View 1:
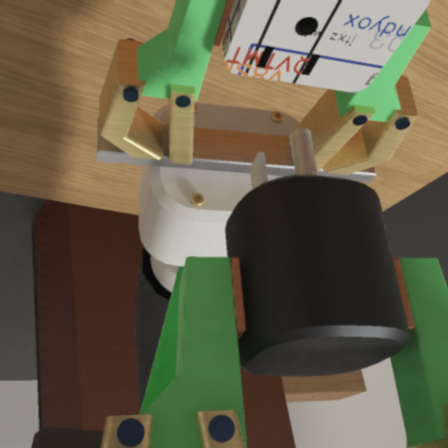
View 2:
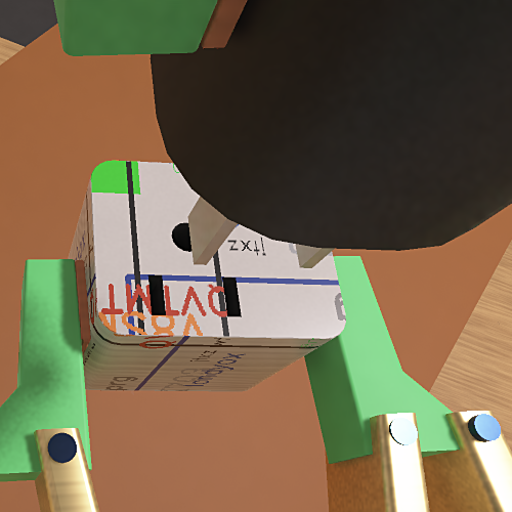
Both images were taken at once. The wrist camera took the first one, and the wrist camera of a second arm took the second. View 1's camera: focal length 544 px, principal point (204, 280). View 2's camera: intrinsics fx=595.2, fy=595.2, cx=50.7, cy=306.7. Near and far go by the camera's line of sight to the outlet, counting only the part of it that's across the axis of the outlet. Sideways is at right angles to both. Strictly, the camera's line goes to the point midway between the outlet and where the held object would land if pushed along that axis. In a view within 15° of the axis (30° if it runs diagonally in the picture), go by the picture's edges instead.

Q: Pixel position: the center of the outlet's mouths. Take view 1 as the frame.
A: (296, 45)
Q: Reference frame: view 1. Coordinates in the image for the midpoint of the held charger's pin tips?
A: (289, 149)
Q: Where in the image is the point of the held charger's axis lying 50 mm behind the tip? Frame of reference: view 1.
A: (320, 354)
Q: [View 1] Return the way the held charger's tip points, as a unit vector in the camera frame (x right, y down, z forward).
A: [-0.06, -0.92, 0.40]
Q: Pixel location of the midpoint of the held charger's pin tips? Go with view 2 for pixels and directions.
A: (242, 206)
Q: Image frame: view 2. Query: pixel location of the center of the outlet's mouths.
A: (191, 267)
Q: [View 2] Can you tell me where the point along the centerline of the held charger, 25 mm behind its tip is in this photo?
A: (362, 44)
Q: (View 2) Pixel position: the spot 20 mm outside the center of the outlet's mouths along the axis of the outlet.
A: (237, 204)
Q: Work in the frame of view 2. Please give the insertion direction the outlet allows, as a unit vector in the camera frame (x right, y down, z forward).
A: [-0.10, 0.38, 0.92]
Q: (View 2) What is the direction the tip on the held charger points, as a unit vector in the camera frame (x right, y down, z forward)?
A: [-0.10, 0.38, 0.92]
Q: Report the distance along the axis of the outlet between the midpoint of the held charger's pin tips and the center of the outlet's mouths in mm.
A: 27.9 mm
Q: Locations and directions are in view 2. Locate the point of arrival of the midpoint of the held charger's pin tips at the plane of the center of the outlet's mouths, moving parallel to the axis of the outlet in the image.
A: (174, 296)
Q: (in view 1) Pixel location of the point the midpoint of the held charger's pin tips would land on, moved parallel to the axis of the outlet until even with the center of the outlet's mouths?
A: (275, 59)
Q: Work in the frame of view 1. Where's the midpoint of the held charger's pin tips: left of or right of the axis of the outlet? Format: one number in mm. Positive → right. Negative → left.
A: -5.6
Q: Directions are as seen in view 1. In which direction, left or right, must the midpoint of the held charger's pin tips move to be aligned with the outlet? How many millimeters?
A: Right, 5.6 mm
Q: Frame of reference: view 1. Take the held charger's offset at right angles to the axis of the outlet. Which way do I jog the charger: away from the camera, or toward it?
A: toward
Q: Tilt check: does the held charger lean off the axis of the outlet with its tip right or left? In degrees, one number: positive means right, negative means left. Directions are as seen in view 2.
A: 0
